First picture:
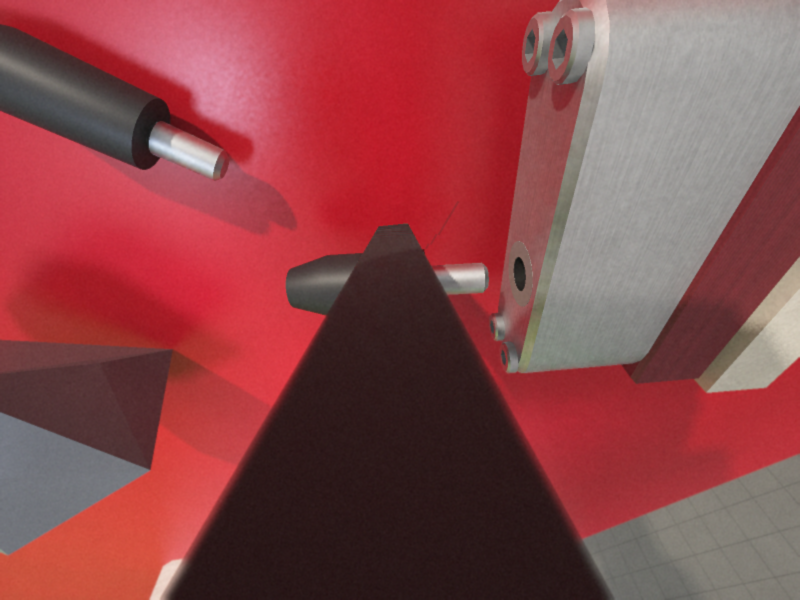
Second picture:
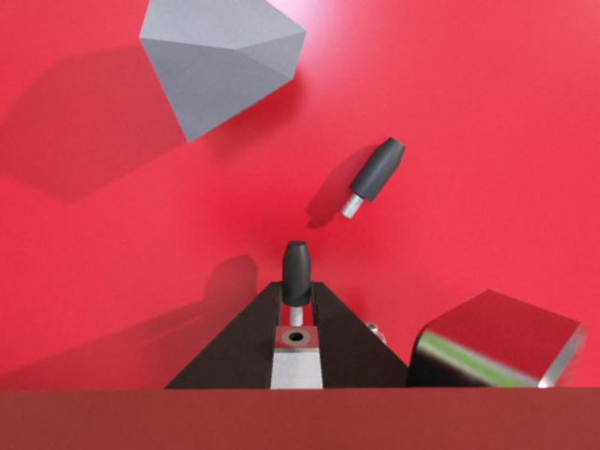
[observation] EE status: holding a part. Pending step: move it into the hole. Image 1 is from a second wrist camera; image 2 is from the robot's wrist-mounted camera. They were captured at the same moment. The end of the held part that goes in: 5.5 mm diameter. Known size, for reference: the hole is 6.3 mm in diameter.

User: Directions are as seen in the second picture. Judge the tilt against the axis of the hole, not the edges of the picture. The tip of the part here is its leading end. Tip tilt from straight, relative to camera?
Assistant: 3° toward the camera.

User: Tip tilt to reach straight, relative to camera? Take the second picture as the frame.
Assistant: 3° away from the camera.

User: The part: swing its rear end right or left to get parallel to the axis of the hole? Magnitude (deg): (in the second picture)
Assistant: left, 1 deg
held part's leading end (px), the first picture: (486, 277)
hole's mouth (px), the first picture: (519, 274)
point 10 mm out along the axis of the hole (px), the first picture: (464, 279)
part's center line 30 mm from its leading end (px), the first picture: (323, 286)
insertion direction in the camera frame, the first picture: [1.00, -0.09, -0.02]
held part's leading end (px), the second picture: (296, 324)
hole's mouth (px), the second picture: (296, 336)
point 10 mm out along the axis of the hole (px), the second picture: (296, 316)
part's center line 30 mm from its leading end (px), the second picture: (296, 256)
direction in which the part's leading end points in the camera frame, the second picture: [-0.01, 0.97, 0.24]
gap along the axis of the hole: 6.0 mm
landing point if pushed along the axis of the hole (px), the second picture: (296, 337)
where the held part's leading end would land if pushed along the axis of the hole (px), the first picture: (519, 274)
